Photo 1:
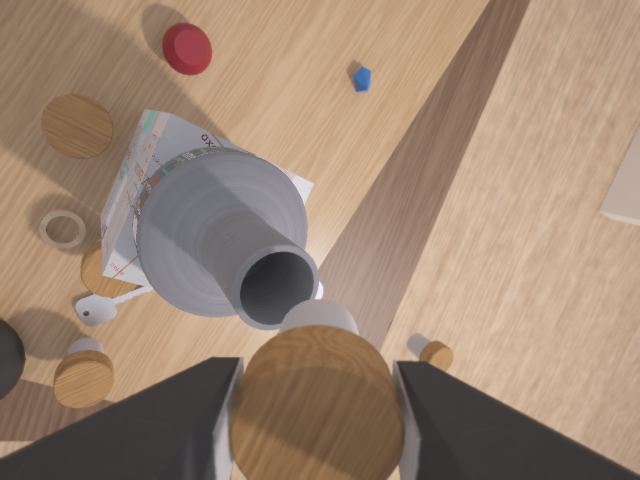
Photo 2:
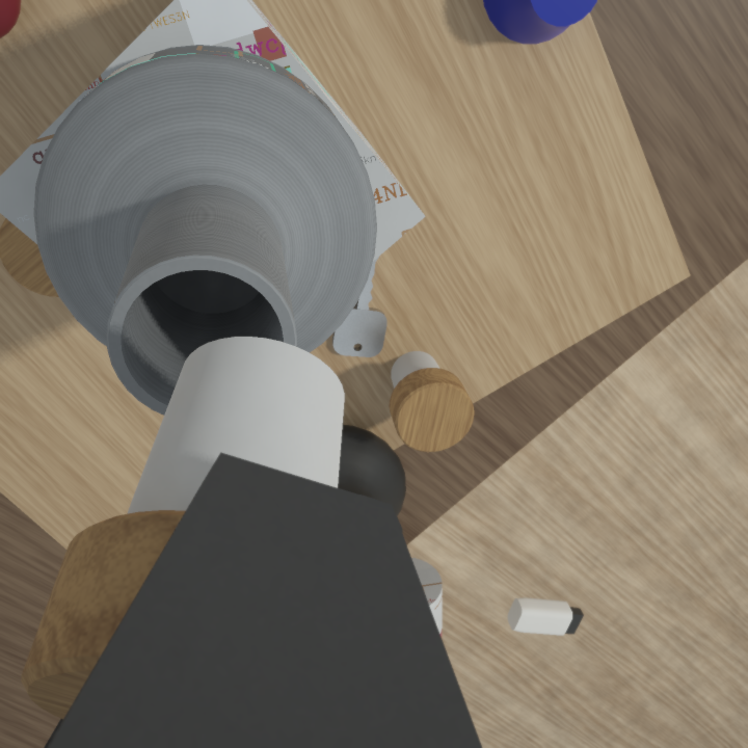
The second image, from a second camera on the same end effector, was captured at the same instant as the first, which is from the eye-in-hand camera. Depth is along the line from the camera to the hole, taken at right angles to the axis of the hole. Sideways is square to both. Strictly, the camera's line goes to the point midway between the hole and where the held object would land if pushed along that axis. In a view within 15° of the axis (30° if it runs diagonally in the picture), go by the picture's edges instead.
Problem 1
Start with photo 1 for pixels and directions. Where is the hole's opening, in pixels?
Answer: [278, 289]
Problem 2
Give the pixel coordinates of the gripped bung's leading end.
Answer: [318, 334]
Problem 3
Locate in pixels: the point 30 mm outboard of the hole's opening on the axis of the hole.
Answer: [320, 332]
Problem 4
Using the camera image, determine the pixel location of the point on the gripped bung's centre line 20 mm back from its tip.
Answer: [317, 372]
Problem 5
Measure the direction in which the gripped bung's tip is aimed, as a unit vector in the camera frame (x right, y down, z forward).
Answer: [0.01, -0.26, 0.97]
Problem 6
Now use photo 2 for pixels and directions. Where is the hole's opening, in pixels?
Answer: [203, 345]
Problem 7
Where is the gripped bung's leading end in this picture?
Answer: [263, 389]
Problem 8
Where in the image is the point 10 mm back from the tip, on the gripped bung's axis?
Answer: [250, 450]
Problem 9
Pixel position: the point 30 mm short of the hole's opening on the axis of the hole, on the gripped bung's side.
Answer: [195, 447]
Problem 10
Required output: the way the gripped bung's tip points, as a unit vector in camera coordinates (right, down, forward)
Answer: [0.09, -0.79, 0.61]
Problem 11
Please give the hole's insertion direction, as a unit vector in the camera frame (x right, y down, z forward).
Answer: [-0.16, -0.47, 0.87]
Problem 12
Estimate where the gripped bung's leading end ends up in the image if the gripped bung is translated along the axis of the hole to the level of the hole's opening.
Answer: [259, 332]
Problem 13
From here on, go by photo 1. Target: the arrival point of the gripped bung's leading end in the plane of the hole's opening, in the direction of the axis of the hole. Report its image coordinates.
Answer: [292, 307]
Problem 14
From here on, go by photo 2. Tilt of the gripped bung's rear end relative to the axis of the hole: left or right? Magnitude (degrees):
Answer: left, 11.3°
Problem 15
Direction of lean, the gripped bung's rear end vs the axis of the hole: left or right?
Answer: left
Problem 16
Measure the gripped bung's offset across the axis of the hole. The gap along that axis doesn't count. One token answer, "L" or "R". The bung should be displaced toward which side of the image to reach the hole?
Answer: L
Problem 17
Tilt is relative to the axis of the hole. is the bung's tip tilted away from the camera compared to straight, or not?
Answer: no
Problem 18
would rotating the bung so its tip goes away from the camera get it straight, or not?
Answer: yes
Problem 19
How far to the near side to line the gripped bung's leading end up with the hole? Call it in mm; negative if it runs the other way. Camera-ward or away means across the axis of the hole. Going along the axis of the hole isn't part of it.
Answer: -2
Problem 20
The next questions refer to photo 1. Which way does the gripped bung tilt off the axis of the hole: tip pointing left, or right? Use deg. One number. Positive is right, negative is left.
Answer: +19.3
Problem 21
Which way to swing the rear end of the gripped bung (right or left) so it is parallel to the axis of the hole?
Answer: right
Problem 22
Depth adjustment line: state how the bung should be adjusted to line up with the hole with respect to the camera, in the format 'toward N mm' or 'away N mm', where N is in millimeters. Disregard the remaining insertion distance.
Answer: toward 9 mm
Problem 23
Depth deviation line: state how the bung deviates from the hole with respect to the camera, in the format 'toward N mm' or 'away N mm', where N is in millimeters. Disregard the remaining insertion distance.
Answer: away 9 mm
